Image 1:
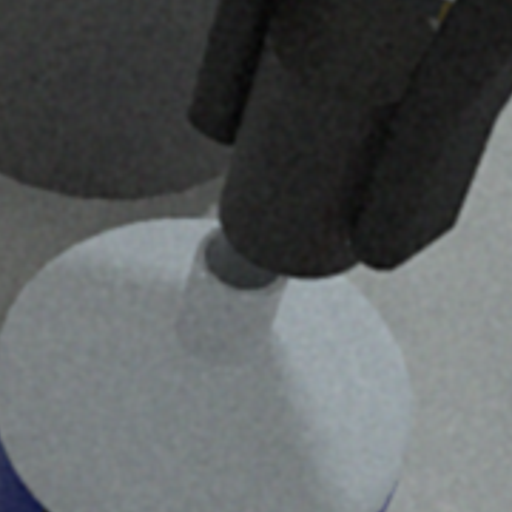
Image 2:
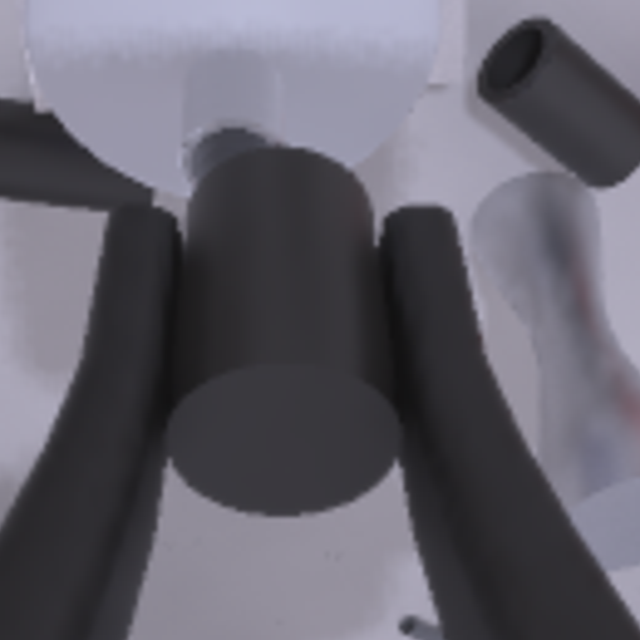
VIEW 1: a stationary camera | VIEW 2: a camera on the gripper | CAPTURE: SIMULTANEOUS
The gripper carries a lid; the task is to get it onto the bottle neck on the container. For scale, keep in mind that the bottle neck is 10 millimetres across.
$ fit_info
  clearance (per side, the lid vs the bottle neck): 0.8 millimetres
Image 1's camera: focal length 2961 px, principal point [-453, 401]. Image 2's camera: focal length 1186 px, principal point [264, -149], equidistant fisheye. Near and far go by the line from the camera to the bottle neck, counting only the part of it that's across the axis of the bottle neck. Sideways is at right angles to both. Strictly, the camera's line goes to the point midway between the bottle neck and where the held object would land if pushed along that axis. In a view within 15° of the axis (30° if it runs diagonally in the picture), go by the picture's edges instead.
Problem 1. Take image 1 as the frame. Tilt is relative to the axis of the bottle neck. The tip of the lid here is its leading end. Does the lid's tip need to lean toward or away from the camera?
It needs to lean away from the camera.

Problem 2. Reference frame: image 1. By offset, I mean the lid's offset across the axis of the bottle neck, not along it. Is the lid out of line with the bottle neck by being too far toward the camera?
Yes

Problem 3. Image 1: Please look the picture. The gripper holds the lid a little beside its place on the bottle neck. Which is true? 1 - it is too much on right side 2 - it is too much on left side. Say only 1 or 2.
1
